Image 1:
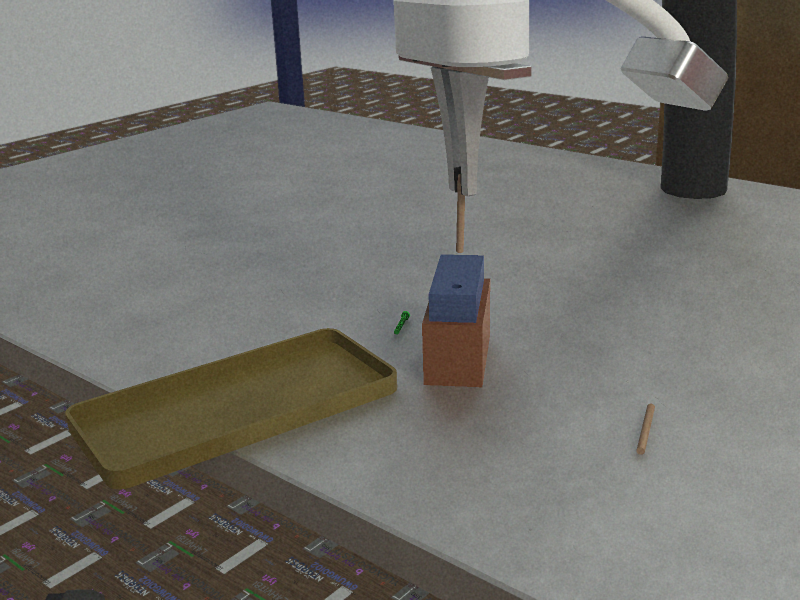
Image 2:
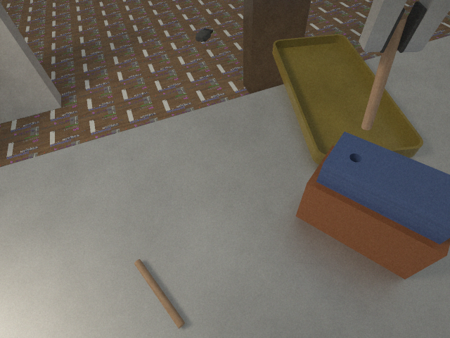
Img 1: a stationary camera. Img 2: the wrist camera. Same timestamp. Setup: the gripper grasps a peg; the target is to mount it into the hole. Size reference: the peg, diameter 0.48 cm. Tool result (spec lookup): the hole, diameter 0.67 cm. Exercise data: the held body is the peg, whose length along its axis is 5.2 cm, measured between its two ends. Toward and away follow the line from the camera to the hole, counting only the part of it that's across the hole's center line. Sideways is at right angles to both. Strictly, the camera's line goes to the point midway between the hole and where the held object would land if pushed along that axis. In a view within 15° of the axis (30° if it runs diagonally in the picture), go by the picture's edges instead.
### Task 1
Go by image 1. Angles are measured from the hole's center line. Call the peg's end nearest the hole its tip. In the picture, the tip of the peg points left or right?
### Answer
left
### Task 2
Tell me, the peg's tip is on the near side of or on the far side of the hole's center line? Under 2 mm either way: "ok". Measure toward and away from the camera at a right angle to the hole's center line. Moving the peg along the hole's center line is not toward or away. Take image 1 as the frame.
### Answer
near side
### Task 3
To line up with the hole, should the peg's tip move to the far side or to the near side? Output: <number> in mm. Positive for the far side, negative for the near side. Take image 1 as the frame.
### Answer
2
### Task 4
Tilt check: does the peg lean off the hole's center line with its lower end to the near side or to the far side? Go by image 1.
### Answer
far side
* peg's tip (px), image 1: (459, 251)
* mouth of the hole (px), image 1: (456, 286)
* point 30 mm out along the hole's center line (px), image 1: (456, 243)
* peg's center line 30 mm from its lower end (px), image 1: (460, 208)
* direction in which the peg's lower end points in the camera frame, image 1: [0.01, 0.85, 0.52]
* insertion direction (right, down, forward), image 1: [0.03, 0.91, 0.40]
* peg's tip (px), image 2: (366, 126)
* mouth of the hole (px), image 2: (355, 157)
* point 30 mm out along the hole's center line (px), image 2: (376, 118)
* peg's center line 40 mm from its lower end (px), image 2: (389, 50)
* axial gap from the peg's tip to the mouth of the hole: 25 mm
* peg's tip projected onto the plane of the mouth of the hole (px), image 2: (350, 158)
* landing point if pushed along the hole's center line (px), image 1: (460, 287)
